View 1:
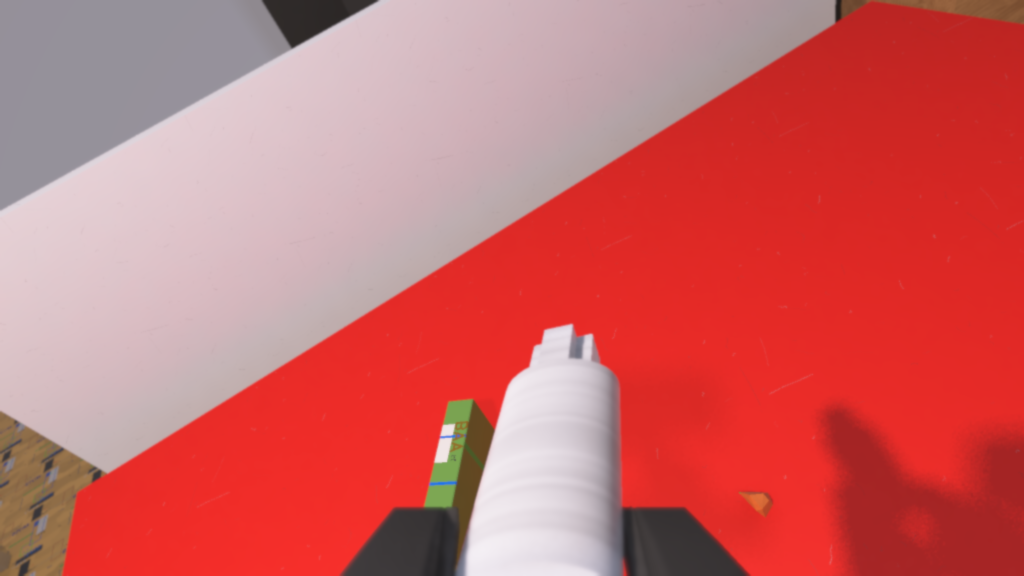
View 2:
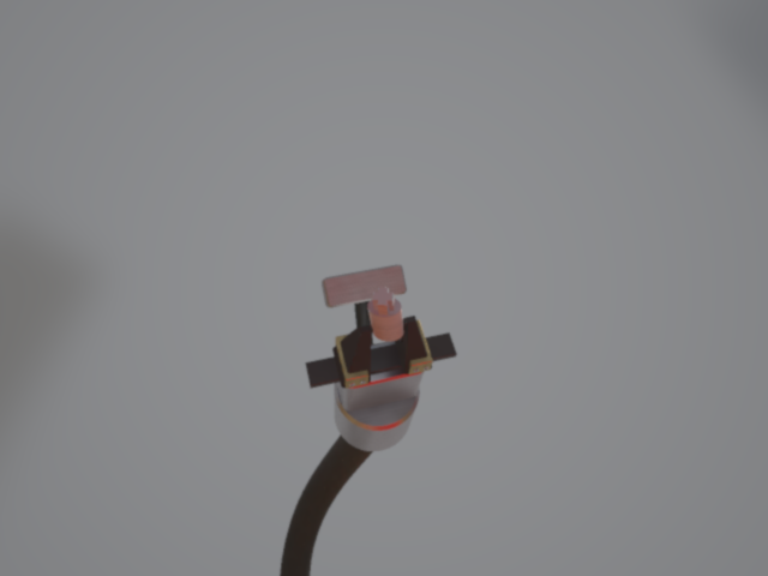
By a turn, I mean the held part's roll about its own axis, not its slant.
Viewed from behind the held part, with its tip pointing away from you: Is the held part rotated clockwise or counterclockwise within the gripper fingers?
Counterclockwise

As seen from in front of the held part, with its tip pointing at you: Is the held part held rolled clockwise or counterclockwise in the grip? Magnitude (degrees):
Clockwise, 18°

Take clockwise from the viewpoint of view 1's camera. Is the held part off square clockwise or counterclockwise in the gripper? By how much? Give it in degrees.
Counterclockwise, 18°
